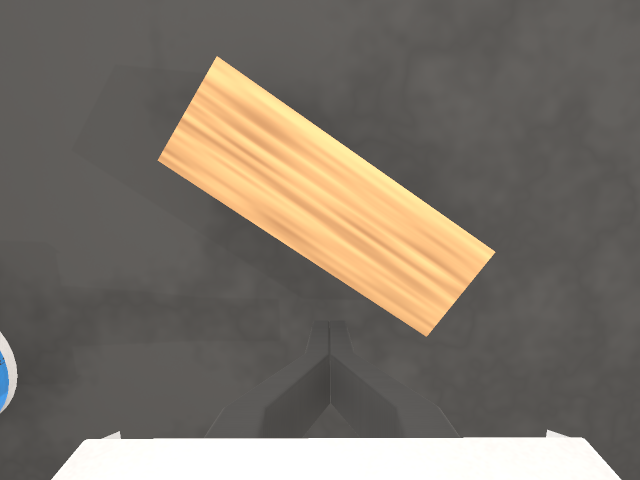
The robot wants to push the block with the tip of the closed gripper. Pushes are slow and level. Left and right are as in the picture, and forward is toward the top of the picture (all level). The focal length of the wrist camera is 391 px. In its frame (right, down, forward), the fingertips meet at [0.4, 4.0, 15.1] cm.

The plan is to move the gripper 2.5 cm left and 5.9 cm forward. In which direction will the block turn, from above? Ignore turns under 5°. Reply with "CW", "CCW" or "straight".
CW

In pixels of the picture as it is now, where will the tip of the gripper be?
[259, 191]

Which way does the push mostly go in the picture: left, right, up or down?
up

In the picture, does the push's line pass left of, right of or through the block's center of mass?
Left of it
